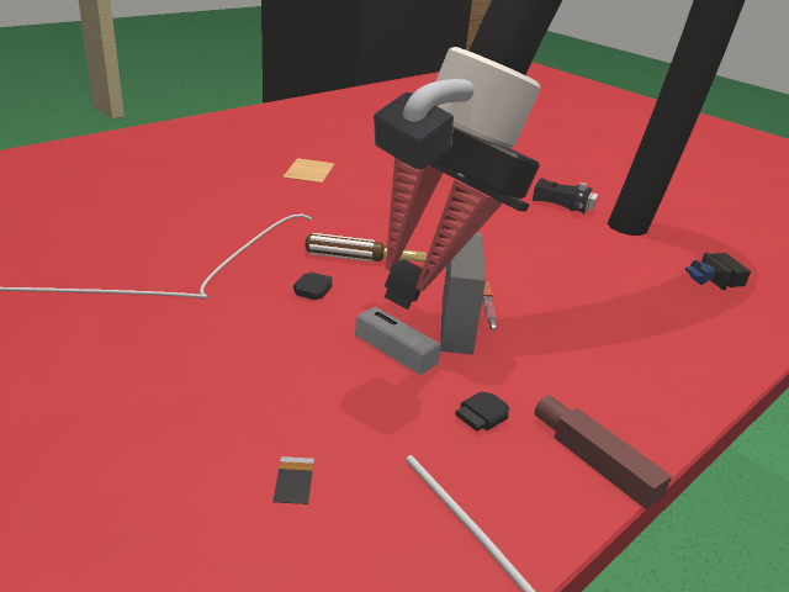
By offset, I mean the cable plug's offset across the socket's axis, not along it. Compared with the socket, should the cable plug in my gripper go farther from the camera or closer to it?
It should go closer to the camera.
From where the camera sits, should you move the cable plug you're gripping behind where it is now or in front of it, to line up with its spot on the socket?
In front
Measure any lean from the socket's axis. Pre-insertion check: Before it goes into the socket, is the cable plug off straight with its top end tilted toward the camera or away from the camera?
Its top end is tilted 14° away from the camera.
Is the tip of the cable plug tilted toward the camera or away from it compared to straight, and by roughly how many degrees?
Toward the camera, 14°
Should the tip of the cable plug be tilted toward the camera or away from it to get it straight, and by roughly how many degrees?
Away from the camera, 14°
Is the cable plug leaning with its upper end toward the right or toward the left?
Its upper end is leaning toward the right.
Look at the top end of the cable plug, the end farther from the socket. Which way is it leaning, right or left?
Right
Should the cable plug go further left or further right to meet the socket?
left
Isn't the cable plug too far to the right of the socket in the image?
Yes
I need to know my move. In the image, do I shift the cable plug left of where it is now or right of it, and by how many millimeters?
Left of it, 7 mm
